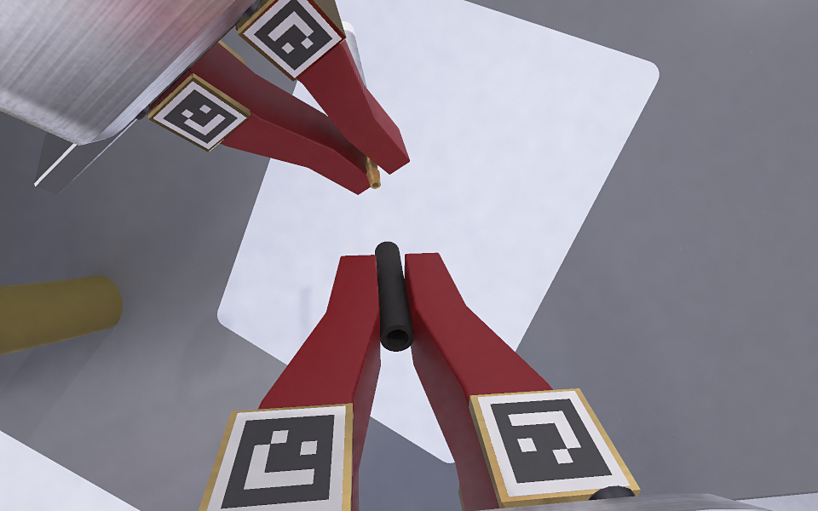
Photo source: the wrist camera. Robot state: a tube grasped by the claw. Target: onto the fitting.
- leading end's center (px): (387, 251)
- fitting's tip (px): (375, 185)
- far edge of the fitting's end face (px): (376, 188)
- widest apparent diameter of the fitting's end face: 11 px
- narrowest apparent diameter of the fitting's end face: 7 px
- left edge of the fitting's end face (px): (370, 186)
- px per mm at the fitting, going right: 3.0
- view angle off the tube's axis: 28°
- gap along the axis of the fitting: 25.9 mm
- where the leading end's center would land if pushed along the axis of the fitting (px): (374, 189)
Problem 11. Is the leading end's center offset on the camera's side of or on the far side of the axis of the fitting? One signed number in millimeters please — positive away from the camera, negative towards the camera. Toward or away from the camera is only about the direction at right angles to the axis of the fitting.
1.9
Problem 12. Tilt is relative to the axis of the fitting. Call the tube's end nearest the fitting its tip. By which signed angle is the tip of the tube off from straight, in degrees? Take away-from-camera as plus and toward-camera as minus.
+27°
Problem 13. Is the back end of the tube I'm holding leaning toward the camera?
Yes.
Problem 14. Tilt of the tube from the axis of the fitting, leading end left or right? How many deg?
right, 2°
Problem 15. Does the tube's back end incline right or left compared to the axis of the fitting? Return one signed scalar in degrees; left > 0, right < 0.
2
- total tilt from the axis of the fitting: 27°
